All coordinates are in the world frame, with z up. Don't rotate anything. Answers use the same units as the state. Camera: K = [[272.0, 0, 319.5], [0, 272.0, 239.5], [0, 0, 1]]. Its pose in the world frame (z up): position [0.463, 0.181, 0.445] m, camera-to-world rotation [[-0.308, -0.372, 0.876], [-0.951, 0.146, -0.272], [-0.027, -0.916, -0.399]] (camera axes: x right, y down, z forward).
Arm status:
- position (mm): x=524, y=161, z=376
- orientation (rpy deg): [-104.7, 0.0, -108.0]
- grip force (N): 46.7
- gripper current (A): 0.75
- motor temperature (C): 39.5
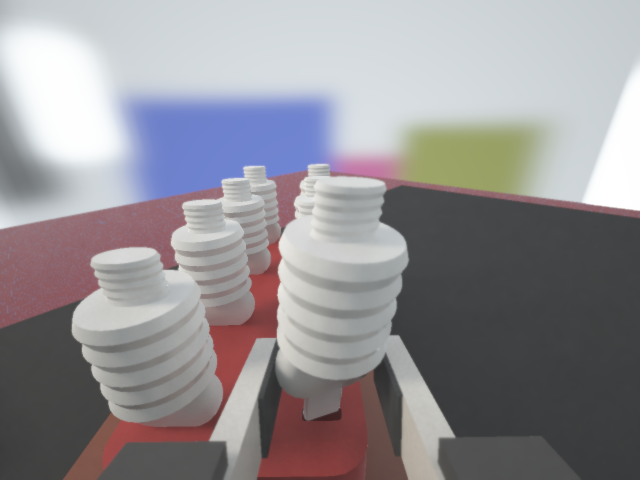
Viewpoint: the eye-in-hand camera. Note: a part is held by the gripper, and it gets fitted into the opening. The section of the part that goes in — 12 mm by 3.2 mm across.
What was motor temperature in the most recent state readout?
39.5 C

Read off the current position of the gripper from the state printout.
x=524, y=161, z=376

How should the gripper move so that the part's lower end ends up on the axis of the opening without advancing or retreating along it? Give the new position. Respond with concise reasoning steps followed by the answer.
Now at x=524, y=161, z=376
Move by x=2, y=-1, z=0
x: 524 + 2 = 526
y: 161 - 1 = 160
z: 376 + 0 = 376
=> x=526, y=160, z=376

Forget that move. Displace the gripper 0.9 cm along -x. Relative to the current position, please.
x=-9, y=0, z=0
